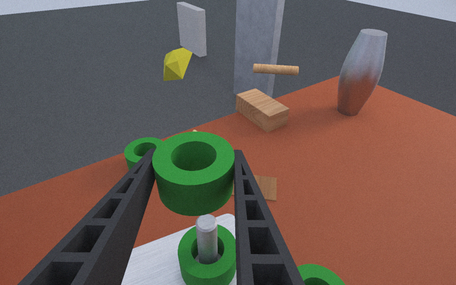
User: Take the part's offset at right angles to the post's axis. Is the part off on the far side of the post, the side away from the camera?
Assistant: Yes
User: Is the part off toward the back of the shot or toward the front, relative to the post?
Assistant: Toward the back
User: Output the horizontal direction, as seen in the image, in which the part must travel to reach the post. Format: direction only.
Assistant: right
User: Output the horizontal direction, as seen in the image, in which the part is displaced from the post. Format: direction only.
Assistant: left
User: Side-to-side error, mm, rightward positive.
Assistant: -4 mm
